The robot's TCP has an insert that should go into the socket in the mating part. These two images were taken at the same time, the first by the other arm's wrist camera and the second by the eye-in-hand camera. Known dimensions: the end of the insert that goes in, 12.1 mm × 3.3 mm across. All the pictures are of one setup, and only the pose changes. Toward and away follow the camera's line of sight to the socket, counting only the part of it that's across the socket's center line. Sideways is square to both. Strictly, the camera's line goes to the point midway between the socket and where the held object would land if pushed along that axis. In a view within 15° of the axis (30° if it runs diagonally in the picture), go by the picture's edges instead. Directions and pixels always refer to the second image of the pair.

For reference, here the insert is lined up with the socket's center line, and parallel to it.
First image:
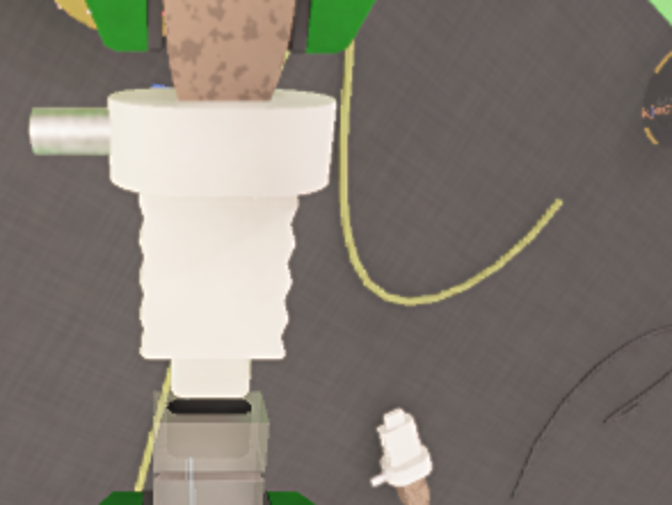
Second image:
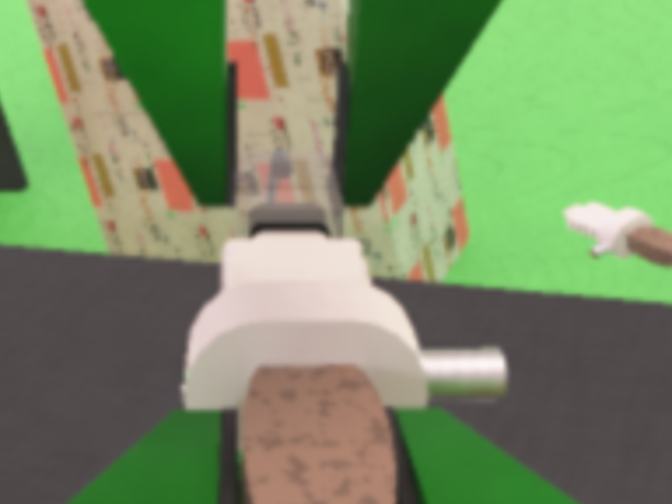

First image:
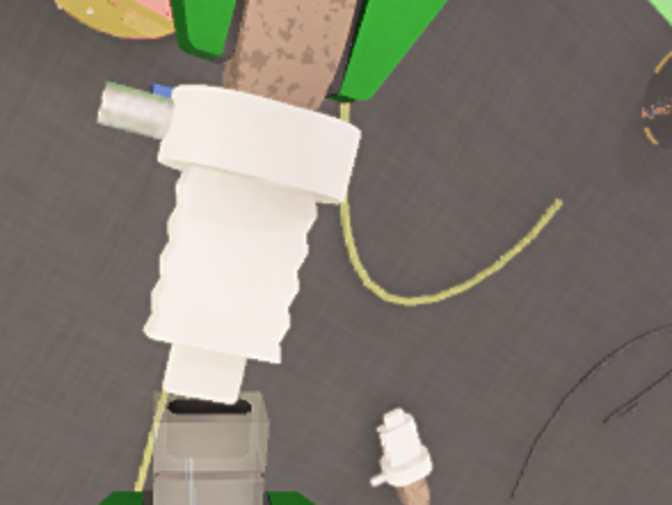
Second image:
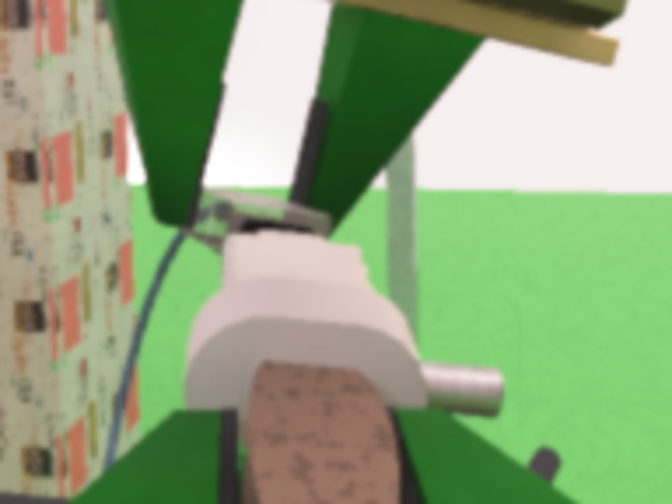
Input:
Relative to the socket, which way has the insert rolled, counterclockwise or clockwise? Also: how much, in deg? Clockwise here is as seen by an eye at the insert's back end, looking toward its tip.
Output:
6° counterclockwise

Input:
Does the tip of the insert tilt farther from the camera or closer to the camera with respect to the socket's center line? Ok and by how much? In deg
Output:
8° farther

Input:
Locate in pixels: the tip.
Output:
(289, 242)

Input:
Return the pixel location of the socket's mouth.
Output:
(277, 236)

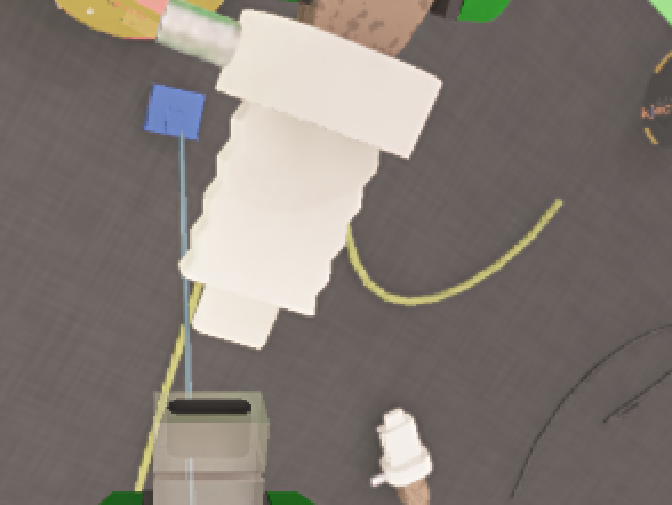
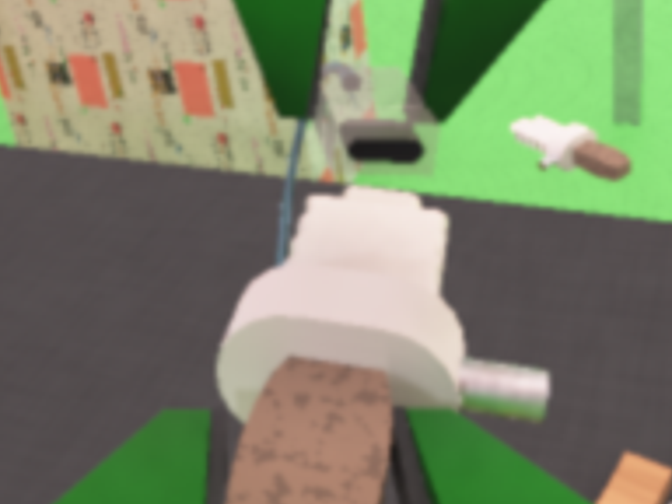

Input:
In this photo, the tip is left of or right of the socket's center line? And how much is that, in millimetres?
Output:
4.0 mm left

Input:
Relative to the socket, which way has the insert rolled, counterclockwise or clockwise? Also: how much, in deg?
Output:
4° counterclockwise

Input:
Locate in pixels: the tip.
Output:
(381, 198)

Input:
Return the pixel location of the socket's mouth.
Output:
(386, 150)

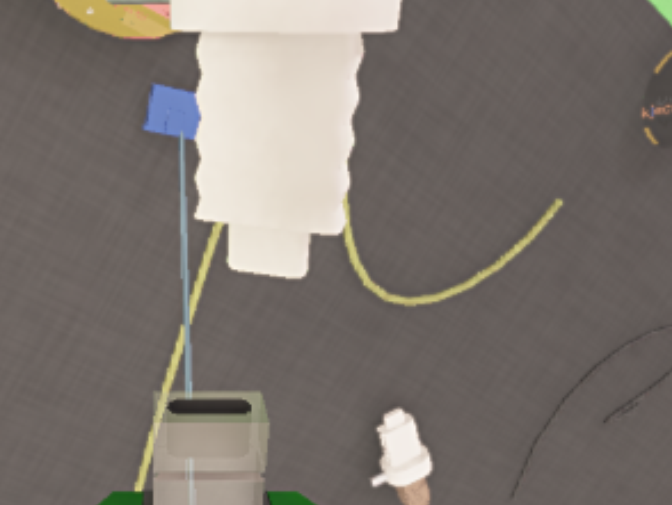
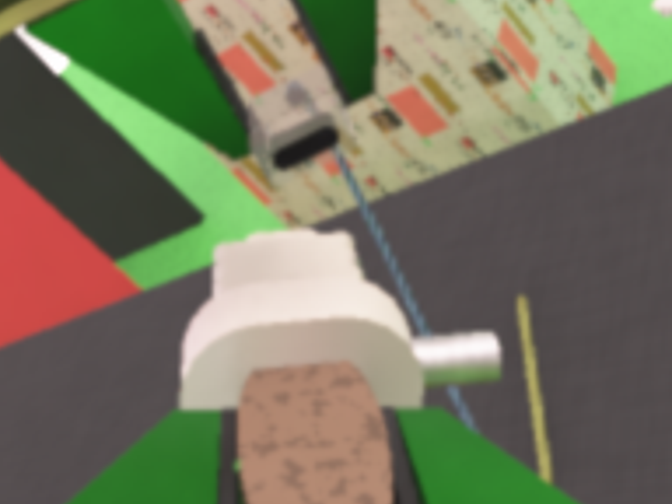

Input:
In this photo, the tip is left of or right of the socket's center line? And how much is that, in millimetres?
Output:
6.4 mm left

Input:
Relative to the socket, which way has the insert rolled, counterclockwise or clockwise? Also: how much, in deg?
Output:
23° clockwise

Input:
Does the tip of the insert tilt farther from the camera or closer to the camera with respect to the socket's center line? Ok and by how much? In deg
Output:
1° farther

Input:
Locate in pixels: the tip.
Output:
(281, 240)

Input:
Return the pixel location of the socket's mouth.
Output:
(305, 148)

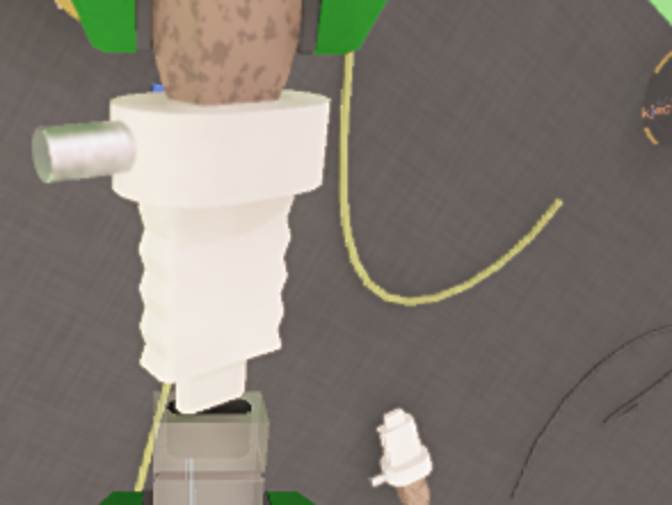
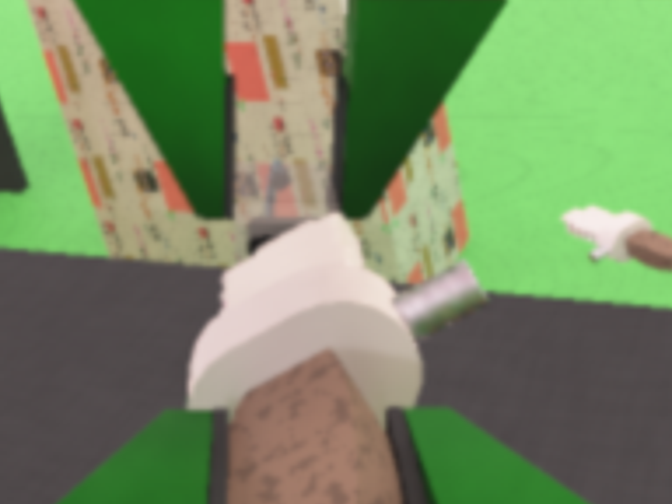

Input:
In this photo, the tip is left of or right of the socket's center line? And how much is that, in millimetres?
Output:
0.4 mm right

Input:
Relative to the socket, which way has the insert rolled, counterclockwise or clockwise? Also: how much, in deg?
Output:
31° counterclockwise

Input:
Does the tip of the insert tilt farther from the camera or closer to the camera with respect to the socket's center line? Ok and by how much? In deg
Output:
0°

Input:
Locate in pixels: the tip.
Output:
(289, 242)

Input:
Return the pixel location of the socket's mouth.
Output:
(287, 248)

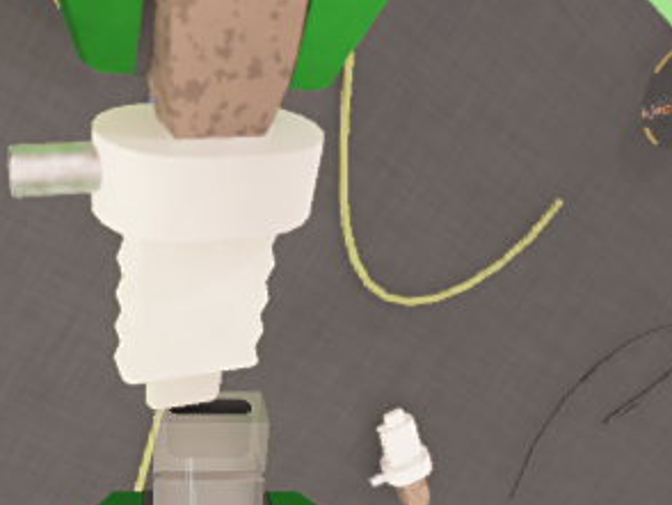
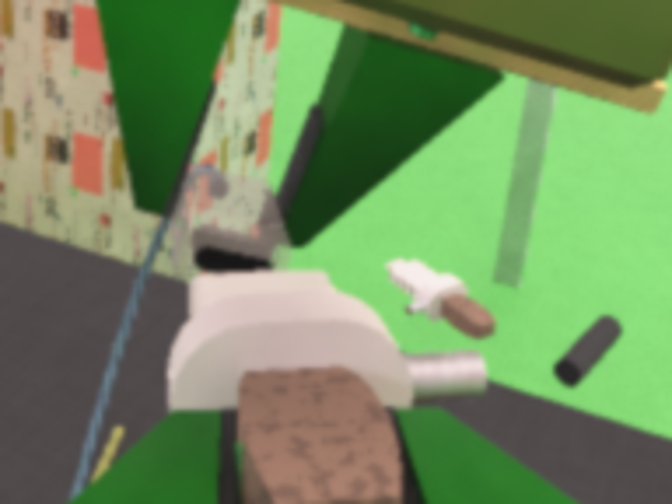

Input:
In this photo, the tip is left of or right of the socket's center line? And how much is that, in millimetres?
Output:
2.9 mm right

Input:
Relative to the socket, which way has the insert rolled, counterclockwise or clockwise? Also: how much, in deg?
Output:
17° counterclockwise

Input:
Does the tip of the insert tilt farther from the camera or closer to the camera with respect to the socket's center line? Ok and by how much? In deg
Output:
9° farther

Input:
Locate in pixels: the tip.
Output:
(255, 281)

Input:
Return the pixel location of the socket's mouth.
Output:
(233, 265)
